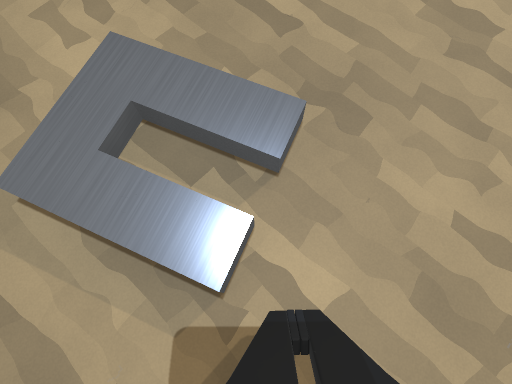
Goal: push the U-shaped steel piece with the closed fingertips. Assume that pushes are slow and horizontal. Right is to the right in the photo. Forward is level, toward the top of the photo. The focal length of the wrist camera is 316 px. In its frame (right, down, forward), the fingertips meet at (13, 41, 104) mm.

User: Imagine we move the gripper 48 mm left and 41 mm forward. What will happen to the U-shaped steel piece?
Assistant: It slides, and turns clockwise by about 20° (seen from above).

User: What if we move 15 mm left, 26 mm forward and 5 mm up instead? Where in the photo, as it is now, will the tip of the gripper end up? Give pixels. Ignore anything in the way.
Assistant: (248, 234)
